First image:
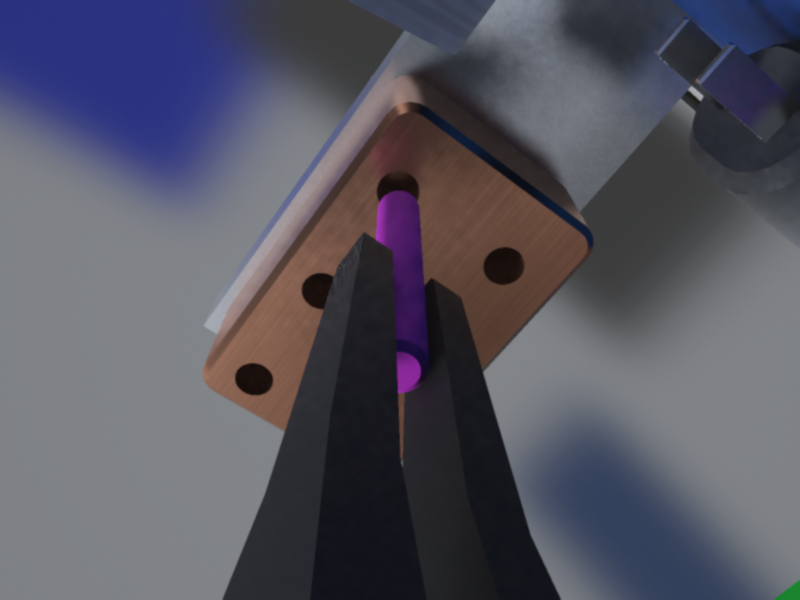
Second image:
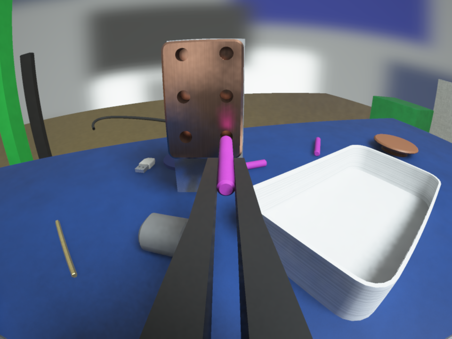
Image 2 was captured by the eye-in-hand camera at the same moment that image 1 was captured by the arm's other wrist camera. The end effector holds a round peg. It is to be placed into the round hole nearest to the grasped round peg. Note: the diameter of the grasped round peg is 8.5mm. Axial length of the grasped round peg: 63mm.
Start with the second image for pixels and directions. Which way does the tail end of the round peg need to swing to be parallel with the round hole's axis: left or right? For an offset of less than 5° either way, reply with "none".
none
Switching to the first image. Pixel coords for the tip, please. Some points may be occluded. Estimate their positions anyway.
(398, 208)
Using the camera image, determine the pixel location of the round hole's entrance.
(398, 192)
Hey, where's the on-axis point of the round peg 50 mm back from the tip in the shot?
(398, 324)
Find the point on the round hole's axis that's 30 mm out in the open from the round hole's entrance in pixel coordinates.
(397, 246)
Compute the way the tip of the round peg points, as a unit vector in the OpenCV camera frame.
[0.00, -0.45, 0.89]
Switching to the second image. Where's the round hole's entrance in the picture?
(226, 136)
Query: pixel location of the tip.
(226, 141)
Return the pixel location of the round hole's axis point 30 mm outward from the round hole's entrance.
(226, 152)
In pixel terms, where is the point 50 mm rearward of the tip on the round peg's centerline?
(226, 175)
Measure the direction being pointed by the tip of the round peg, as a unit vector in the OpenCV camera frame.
[0.00, -0.45, 0.89]
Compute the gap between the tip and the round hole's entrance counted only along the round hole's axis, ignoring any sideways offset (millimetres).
9.6 mm
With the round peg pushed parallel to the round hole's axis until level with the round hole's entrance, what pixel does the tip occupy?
(226, 136)
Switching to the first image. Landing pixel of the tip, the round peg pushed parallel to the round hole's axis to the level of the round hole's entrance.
(398, 193)
